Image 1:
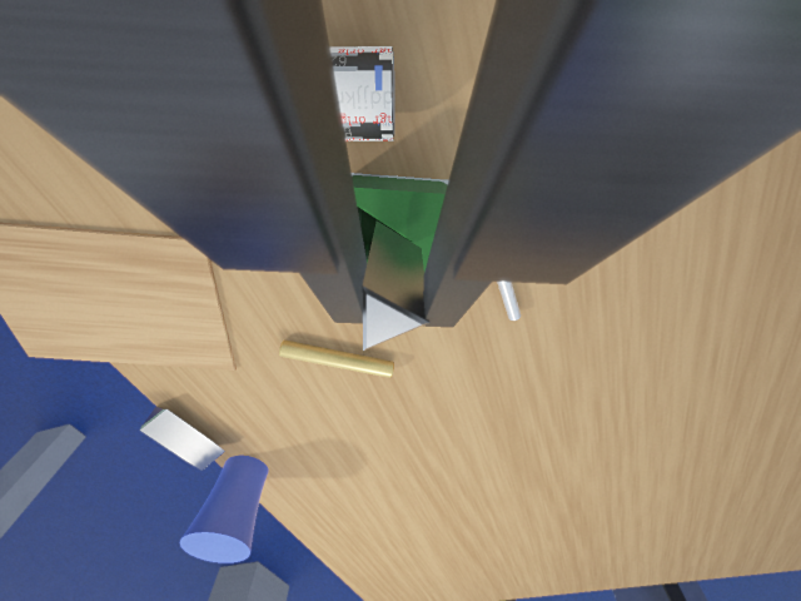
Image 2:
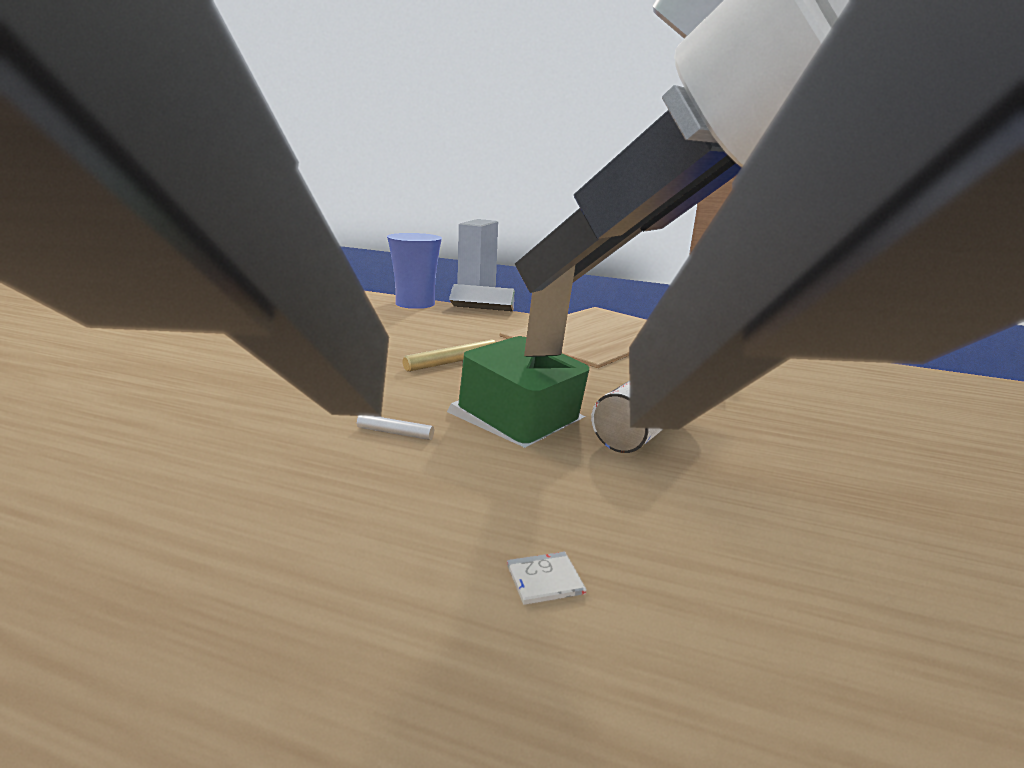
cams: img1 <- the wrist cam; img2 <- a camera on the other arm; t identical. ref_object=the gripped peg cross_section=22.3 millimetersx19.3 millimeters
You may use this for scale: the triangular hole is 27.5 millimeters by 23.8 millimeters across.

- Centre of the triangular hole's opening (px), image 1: (373, 238)
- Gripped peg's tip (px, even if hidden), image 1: (391, 245)
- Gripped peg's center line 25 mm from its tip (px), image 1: (389, 270)
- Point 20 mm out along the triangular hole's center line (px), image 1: (369, 253)
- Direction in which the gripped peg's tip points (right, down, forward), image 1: [0.01, -0.49, 0.87]
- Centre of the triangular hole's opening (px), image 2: (546, 361)
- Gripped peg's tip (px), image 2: (538, 352)
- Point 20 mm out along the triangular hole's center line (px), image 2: (552, 328)
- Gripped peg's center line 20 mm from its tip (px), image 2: (543, 318)
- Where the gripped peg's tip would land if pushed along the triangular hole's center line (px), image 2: (536, 364)
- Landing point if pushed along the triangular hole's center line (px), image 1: (391, 240)
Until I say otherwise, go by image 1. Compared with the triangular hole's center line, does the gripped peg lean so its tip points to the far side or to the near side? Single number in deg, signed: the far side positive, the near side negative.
-2.4
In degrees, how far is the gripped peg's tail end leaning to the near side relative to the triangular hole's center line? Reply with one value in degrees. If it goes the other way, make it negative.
-2.4
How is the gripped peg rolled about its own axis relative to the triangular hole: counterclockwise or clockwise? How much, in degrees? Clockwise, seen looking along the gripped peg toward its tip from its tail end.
1.3° counterclockwise
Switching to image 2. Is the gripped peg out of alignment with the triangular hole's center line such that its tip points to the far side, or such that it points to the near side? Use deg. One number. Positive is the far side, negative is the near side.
-1.2
